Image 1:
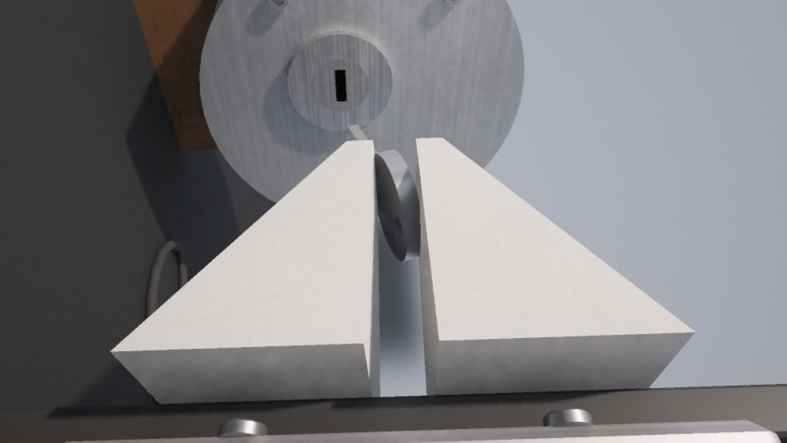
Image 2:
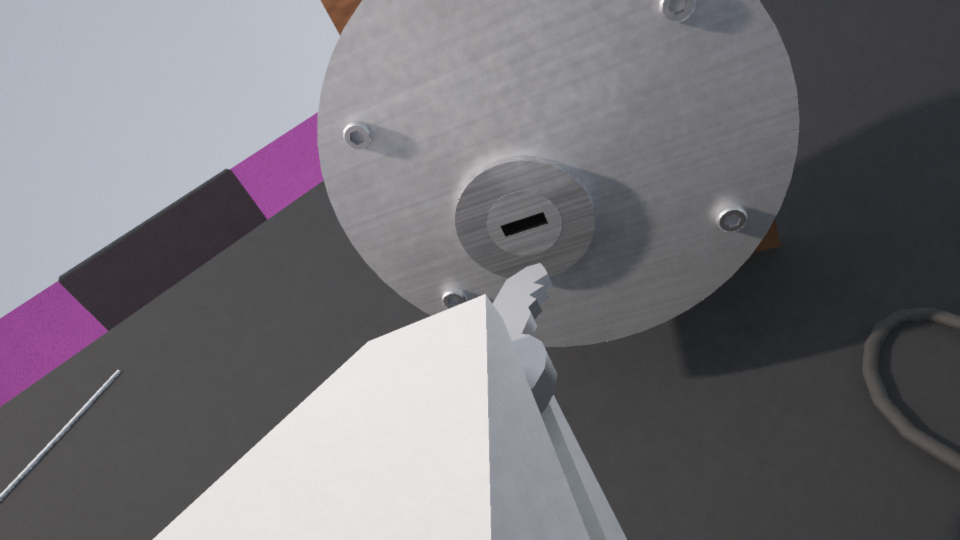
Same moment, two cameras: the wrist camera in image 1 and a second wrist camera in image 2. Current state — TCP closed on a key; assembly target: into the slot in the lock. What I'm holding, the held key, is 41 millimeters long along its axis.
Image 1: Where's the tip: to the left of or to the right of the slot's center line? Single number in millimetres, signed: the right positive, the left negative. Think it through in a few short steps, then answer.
Tip at (351, 136), slot at (340, 86)
Gap along the axis ≈ 17.7 mm
Pushed straight in, it lands at (345, 98)
Its miss has a component of 3.3 px to the right
Scale that way ≈ 3.97 px/mm
Offset = 3.3 / 3.97 = 0.8 mm
Answer: 0.8

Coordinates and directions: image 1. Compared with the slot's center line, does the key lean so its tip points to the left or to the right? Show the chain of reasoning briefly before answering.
Tip at (351, 136)
30 mm back along its center line: (393, 202)
If it were straight, that would be at (363, 225)
The difference has a component of 32.5 px to the right
At about 5.45 px/mm, that's 32.5 / 5.45 = 6.0 mm
Its tail end leans asin(6.0 / 30) = 12° that way, so its tip points to the left
Answer: Left

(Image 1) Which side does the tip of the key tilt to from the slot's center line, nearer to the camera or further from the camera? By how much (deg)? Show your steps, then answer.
Tip at (351, 136)
30 mm back along its center line: (393, 202)
If it were straight, that would be at (363, 225)
The difference has a component of 15.7 px nearer to the camera
At about 4.04 px/mm, that's 15.7 / 4.04 = 3.9 mm
Its tail end leans asin(3.9 / 30) = 7° that way, so its tip points further from the camera
Answer: Further, 7 deg

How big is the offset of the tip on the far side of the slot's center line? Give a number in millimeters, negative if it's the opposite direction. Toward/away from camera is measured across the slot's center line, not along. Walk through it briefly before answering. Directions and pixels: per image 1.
Image 1: tip at (351, 136), slot at (340, 86)
Image 2: tip at (536, 270), slot at (524, 224)
Let g be the gap along the axis, d the offset away from image 1's camera, and s the offset to the right in image 1
s ≈ 0.8 mm
In image 1 it looks 11.3 mm out along the axis: 0.46 g + 0.89 d - 0.01 s = 11.3
In image 2 it looks 7.2 mm out along the axis: 0.53 g - 0.44 d - 0.73 s = 7.2
Solving: g = 17.7 mm, d = 3.6 mm
Answer: 3.6

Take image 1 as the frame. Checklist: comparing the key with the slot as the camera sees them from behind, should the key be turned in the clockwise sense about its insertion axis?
Yes
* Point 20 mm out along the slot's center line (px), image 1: (346, 129)
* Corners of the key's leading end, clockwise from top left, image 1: (346, 132), (355, 130), (356, 140), (347, 142)
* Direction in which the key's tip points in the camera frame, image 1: [-0.32, -0.53, 0.78]
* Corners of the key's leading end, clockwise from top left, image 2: (526, 266), (540, 262), (545, 274), (532, 277)
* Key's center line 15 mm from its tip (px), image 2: (511, 320)
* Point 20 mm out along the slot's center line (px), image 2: (517, 290)
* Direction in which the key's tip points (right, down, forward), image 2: [0.31, -0.47, 0.83]
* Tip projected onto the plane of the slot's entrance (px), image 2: (539, 214)
